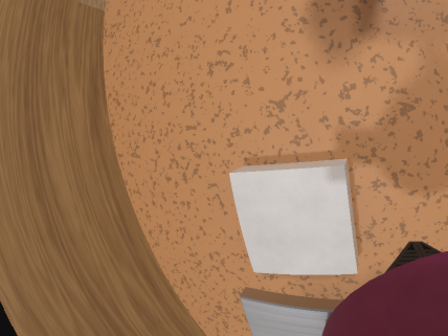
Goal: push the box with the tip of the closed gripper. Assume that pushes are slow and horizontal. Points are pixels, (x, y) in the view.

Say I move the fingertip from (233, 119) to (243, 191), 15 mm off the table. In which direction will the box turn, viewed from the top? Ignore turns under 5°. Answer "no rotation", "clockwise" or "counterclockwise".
counterclockwise
